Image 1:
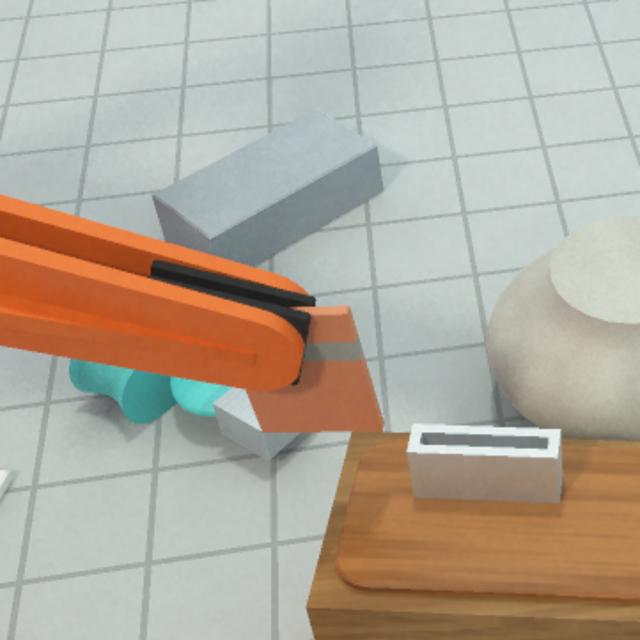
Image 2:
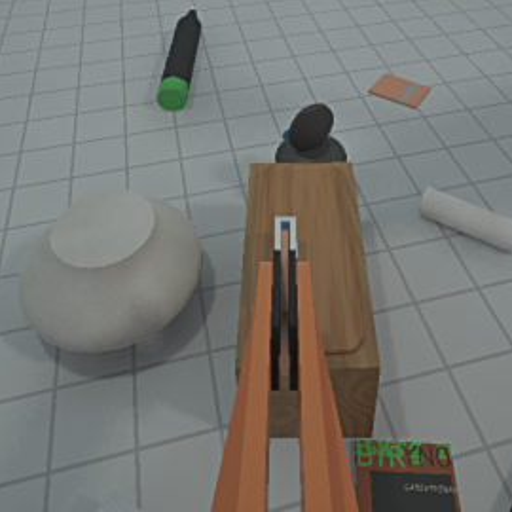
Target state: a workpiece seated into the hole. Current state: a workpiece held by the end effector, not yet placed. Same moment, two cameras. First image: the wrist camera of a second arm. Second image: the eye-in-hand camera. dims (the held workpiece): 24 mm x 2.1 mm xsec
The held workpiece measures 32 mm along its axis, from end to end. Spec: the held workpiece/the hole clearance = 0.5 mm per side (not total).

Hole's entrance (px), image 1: [484, 440]
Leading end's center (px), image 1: [323, 428]
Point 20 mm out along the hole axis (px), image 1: [477, 368]
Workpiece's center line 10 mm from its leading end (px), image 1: [311, 394]
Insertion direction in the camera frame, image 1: [0.00, 0.73, 0.68]
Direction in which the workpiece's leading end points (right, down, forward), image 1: [0.08, 0.72, 0.69]
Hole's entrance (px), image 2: [285, 249]
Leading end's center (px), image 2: [284, 333]
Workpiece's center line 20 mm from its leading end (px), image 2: [284, 294]
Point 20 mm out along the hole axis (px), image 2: [284, 207]
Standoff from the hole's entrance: 1.4 mm
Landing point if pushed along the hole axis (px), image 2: [284, 336]
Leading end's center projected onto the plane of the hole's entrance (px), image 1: [324, 433]
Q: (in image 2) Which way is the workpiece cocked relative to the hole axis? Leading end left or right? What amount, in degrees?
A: 0.8° left
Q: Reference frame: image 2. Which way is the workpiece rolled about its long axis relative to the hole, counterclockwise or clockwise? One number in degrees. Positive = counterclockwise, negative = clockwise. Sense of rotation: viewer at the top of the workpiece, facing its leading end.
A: 0.0
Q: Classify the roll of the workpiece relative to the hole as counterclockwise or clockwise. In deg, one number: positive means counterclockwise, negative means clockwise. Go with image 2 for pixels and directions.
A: 0.0
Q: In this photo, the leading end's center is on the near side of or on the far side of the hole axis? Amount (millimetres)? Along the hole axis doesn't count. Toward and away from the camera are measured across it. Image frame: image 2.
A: 31.5 mm to the near side
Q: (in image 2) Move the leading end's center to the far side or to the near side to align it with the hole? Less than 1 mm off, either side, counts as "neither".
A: Far side
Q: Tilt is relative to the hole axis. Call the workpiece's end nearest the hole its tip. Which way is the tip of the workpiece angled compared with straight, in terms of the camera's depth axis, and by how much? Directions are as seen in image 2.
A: Away from the camera, 4.5°
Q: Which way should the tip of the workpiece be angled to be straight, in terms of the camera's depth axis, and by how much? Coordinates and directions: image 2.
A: Toward the camera, 4.5°
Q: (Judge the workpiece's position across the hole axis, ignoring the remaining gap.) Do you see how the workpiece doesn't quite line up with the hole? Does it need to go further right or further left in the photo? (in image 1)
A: It needs to go further right.
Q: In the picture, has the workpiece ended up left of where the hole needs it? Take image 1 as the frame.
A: Yes
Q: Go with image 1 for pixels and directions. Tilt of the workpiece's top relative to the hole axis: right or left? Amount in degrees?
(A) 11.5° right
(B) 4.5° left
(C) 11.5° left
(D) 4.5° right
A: B
